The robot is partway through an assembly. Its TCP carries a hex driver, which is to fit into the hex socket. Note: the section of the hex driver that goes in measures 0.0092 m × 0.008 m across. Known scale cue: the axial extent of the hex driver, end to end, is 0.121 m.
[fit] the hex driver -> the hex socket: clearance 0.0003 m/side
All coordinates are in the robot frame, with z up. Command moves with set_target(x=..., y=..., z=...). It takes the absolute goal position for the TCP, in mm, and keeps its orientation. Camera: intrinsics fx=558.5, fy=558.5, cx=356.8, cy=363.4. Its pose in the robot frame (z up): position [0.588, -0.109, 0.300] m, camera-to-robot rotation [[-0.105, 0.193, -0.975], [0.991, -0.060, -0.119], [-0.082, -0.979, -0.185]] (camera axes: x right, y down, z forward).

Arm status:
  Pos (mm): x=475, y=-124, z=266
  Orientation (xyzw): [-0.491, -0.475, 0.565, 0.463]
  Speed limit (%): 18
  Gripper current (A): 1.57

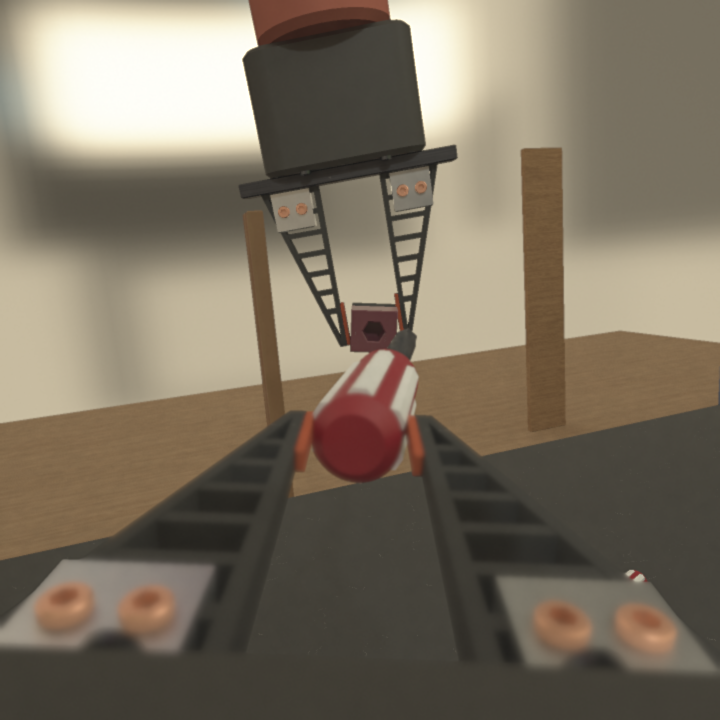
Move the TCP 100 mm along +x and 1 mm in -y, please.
set_target(x=575, y=-125, z=266)
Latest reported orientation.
[-0.491, -0.475, 0.565, 0.463]
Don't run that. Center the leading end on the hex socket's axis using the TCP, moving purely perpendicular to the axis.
set_target(x=476, y=-137, z=265)
